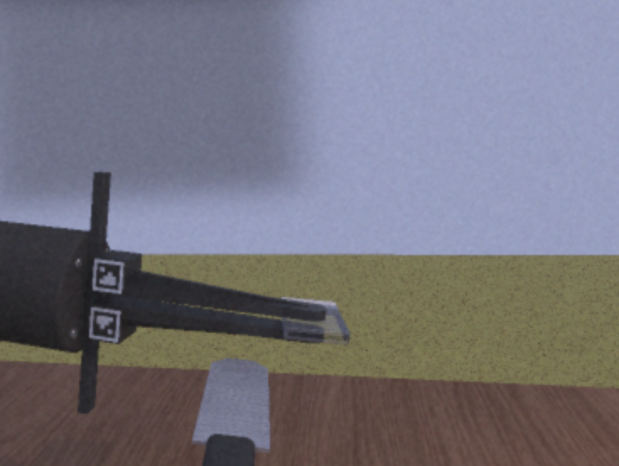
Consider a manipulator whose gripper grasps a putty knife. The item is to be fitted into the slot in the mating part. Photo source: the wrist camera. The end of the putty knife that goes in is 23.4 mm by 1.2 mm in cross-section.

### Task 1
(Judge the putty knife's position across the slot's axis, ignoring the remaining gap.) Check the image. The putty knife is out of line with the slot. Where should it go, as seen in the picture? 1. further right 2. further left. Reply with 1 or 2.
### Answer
1

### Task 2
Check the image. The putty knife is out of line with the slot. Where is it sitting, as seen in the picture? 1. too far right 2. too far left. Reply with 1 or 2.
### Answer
2

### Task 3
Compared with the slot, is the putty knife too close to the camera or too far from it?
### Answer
Too far

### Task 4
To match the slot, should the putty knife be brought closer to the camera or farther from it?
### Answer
Closer
